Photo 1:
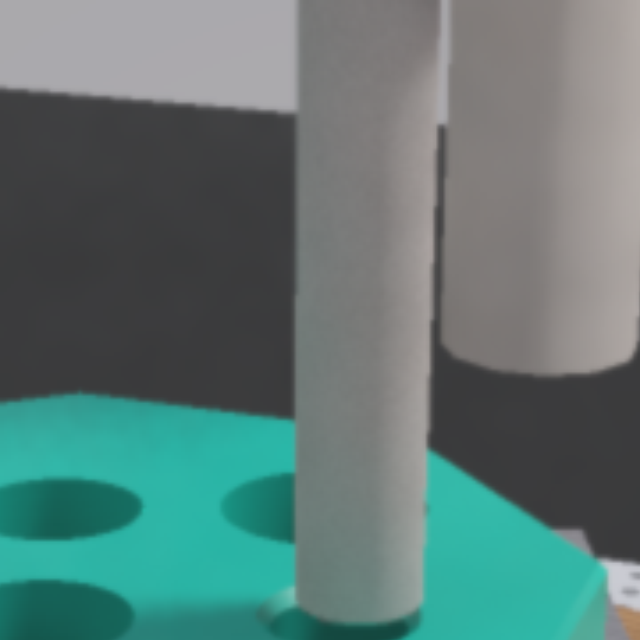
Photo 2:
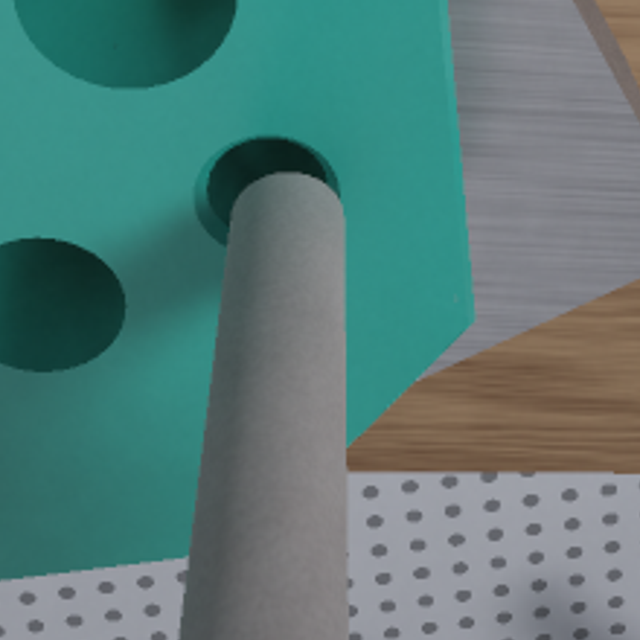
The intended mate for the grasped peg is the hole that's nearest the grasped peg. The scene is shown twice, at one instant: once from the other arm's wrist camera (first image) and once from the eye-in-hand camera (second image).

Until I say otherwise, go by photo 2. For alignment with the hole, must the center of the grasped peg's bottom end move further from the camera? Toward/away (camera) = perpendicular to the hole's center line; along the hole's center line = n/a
no
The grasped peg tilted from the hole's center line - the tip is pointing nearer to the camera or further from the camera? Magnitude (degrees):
0.0°
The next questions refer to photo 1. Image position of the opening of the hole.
[339, 614]
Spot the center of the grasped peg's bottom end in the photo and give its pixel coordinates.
[358, 602]
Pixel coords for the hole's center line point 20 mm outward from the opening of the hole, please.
[341, 468]
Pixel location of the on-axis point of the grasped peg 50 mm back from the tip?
[365, 211]
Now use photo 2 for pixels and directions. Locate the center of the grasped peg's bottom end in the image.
[287, 216]
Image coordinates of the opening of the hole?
[266, 197]
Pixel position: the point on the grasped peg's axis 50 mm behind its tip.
[268, 558]
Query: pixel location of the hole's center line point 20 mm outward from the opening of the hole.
[258, 302]
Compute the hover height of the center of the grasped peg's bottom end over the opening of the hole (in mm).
2.8 mm
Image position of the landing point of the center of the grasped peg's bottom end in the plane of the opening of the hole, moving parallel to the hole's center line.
[288, 202]
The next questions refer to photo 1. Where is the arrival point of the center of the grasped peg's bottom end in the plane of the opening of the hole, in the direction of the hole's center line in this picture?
[358, 622]
